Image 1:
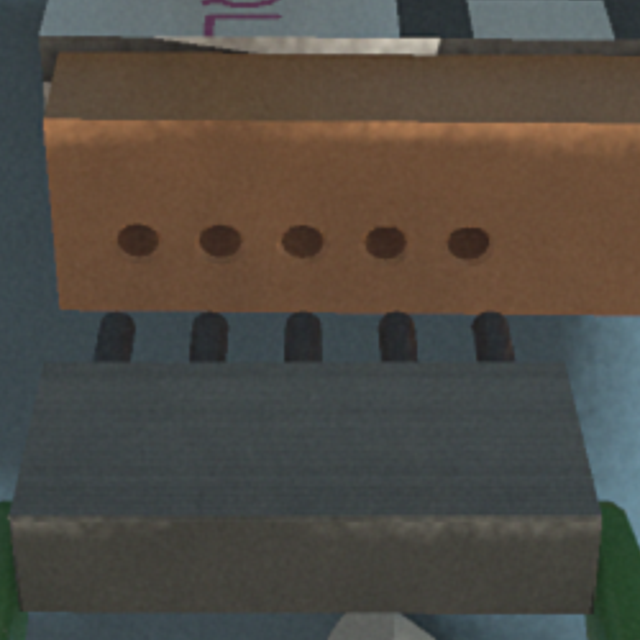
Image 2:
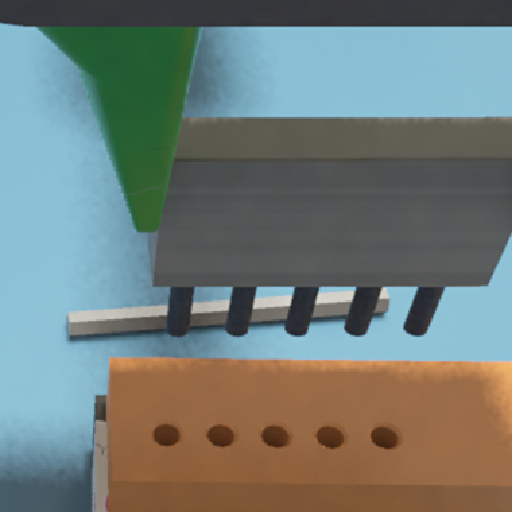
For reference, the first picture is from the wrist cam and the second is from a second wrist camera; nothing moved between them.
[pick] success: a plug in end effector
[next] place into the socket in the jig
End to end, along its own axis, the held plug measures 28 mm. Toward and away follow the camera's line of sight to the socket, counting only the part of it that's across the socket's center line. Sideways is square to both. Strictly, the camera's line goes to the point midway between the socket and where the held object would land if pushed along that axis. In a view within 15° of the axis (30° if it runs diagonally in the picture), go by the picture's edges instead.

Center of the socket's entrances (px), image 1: (302, 245)
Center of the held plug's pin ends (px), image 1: (303, 326)
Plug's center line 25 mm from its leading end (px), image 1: (304, 535)
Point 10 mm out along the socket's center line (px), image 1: (303, 315)
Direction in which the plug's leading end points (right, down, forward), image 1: [0.02, -0.42, 0.91]
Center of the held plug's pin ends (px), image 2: (296, 329)
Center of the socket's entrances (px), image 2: (276, 434)
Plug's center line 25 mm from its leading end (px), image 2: (340, 162)
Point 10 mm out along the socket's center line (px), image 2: (290, 391)
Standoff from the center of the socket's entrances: 17 mm
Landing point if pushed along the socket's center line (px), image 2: (271, 407)
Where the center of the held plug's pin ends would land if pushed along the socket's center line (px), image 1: (302, 203)

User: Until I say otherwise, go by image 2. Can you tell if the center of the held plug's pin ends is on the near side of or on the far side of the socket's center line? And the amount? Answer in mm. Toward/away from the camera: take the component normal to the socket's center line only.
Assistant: Far side, 5 mm

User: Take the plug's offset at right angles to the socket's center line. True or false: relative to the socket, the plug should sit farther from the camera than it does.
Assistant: False

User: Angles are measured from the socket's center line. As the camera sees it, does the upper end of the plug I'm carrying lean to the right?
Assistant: No

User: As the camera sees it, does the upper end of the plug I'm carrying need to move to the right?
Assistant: Yes

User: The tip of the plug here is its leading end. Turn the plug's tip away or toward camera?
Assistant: away

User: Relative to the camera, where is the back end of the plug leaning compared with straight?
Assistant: Away from the camera

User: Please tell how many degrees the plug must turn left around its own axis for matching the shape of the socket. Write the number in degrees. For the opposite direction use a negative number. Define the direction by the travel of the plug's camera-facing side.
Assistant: 1

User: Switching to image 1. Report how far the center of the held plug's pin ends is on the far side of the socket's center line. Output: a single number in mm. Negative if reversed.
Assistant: -5

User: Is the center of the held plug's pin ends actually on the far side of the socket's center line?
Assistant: No

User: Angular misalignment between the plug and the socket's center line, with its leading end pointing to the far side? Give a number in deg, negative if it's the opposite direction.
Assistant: 6

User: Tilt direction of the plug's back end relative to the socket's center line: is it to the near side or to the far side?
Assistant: Near side
